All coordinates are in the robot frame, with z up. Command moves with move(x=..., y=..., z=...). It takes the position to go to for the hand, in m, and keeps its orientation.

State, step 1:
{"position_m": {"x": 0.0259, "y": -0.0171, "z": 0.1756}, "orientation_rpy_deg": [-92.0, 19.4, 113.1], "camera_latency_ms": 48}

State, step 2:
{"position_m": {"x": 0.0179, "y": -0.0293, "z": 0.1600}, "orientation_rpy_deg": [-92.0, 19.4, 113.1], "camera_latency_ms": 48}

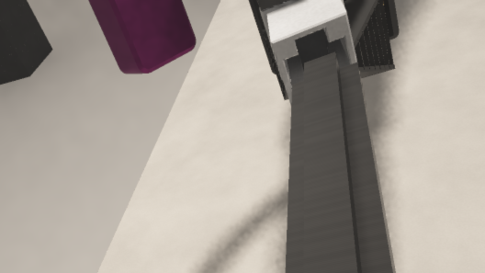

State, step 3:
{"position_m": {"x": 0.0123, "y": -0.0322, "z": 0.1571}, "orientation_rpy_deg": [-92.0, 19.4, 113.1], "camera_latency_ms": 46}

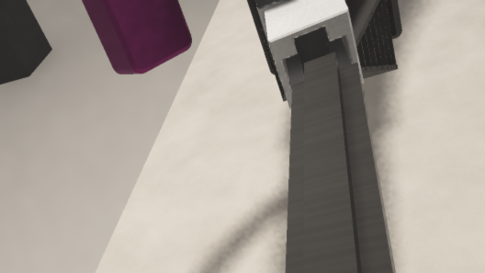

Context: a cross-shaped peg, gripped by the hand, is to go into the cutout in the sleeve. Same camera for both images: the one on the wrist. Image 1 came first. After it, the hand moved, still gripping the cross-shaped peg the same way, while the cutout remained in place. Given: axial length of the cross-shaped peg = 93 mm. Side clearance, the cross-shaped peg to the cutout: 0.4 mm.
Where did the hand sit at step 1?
{"x": 0.0259, "y": -0.0171, "z": 0.1756}

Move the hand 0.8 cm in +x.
move(x=0.0203, y=-0.0322, z=0.1571)
